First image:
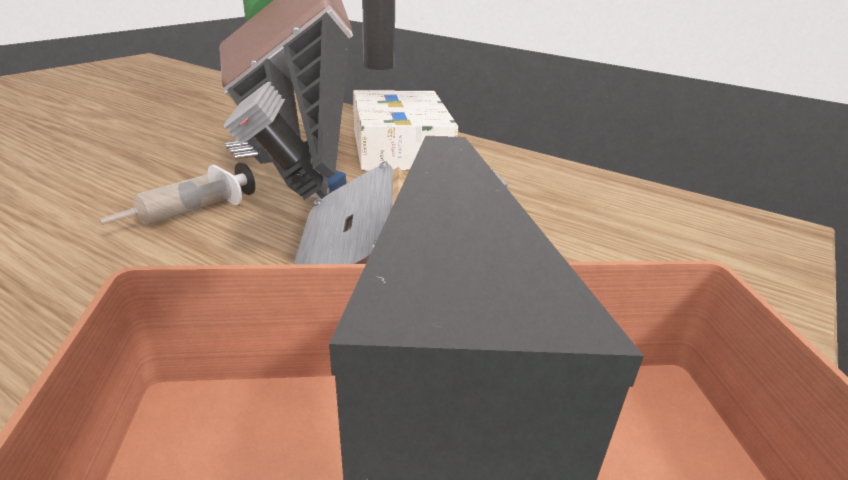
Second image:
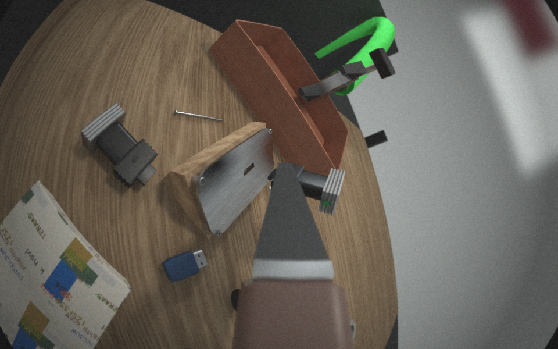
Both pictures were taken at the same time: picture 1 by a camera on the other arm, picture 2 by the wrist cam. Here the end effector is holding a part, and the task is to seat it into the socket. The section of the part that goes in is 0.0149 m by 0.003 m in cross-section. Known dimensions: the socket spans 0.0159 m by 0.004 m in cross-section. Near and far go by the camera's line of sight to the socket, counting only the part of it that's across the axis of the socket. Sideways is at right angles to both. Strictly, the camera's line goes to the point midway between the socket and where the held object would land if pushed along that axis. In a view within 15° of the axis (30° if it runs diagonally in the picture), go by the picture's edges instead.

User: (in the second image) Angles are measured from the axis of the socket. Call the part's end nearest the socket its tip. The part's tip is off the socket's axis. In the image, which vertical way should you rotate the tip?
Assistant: Down

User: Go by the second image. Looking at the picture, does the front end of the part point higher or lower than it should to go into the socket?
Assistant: higher

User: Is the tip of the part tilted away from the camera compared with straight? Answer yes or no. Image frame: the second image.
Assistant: no

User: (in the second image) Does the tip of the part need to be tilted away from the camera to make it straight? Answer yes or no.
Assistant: yes
